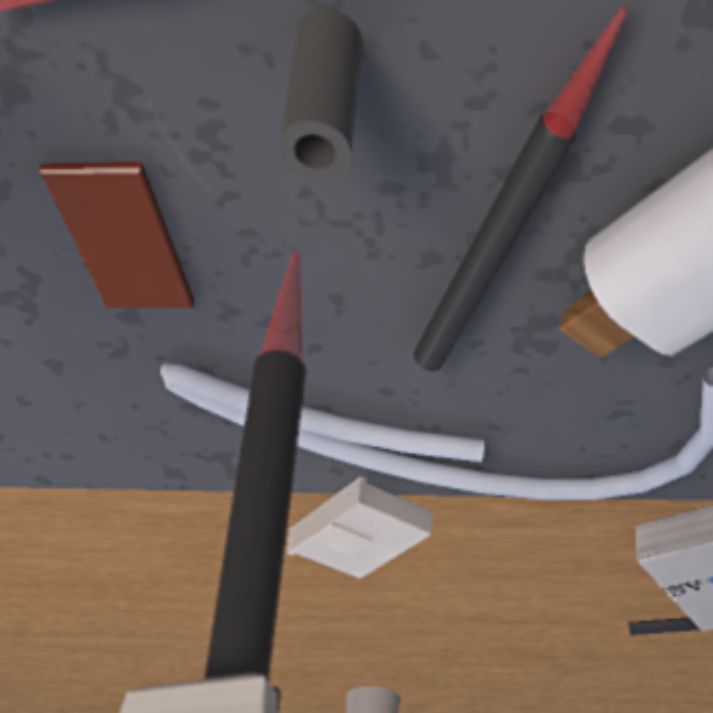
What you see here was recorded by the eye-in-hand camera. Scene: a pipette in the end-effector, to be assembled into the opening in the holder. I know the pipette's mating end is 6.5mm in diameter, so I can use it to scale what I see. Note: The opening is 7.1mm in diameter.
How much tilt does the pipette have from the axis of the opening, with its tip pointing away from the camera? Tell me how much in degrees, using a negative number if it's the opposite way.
8
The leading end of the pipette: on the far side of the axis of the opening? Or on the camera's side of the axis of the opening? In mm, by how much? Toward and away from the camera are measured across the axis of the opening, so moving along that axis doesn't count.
1 mm to the far side
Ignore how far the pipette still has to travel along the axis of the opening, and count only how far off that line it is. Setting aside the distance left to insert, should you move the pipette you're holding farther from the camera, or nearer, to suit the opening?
Nearer
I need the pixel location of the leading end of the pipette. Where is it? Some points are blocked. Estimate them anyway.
(296, 255)
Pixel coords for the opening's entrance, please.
(314, 151)
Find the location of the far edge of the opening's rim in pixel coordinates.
(312, 168)
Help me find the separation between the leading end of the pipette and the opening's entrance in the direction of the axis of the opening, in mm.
22
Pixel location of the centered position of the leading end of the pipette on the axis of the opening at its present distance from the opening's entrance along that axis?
(302, 251)
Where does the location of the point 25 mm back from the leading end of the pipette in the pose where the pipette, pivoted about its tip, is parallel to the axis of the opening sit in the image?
(279, 381)
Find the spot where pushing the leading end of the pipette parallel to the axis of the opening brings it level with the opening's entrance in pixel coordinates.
(308, 156)
